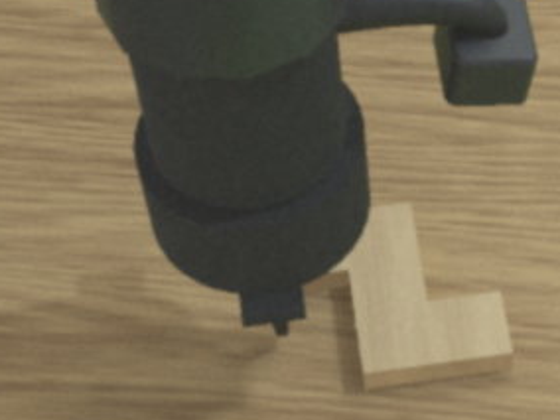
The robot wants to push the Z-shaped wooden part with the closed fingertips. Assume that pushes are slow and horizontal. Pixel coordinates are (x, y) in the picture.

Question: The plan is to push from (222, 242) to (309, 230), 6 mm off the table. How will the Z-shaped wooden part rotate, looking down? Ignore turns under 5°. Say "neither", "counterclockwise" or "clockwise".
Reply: clockwise
